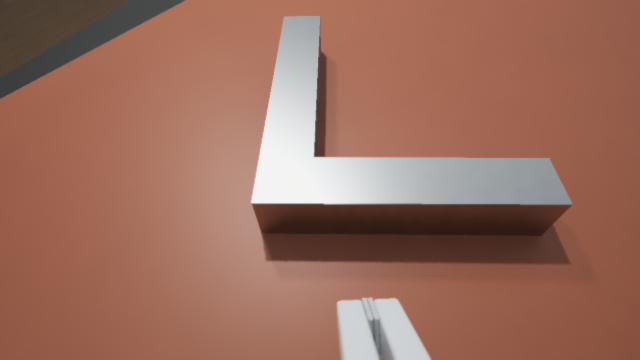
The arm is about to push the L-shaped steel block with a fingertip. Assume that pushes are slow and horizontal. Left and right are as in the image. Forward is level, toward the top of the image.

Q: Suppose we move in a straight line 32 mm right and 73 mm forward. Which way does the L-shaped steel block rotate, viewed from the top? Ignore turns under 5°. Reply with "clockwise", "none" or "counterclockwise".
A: counterclockwise

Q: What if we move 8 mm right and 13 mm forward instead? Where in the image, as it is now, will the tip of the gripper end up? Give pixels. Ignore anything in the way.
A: [386, 277]
